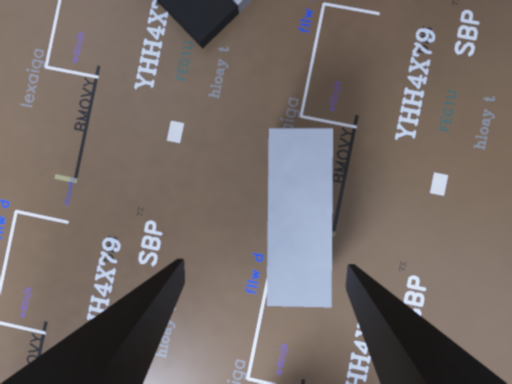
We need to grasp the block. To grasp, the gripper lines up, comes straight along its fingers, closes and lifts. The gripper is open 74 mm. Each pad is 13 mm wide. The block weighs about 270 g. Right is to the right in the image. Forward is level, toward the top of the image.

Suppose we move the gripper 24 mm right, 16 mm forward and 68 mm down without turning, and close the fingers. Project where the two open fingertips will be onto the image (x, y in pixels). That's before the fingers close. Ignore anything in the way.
[246, 222] and [356, 225]

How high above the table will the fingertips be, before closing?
63 mm

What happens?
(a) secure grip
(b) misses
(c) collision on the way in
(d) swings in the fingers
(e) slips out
b

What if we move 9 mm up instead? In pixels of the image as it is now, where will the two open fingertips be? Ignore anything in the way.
[179, 275] and [351, 280]

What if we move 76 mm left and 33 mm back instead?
[22, 339] and [179, 346]

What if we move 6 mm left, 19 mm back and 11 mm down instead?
[178, 303] and [329, 308]

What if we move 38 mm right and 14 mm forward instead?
[266, 240] and [431, 245]
